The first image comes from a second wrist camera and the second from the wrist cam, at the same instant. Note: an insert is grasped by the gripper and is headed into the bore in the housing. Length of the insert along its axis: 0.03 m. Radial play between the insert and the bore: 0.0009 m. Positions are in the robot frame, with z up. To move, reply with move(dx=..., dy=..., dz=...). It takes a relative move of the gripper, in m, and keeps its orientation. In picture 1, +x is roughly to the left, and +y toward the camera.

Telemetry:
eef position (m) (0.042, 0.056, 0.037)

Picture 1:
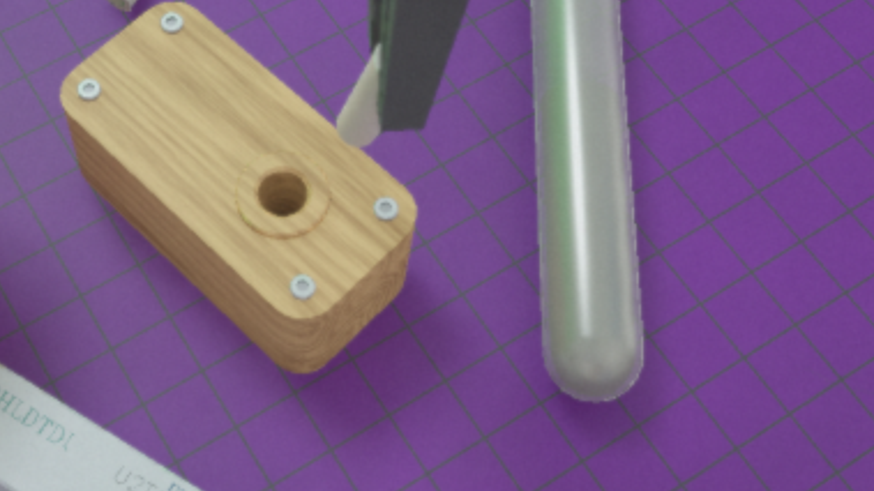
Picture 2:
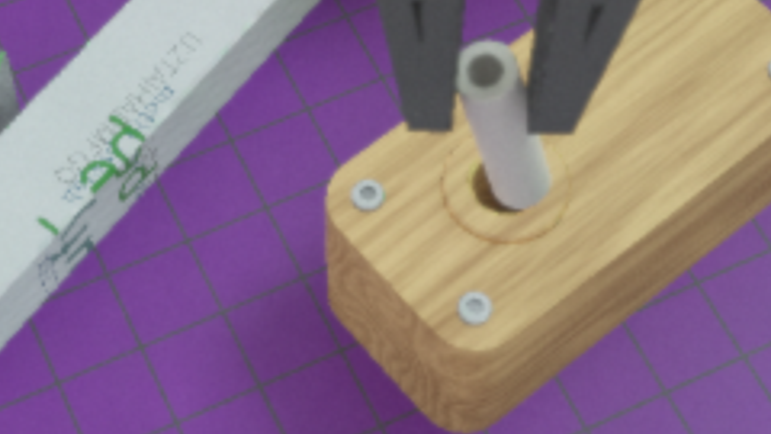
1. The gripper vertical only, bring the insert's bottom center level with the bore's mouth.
move(dx=0.000, dy=0.000, dz=-0.021)
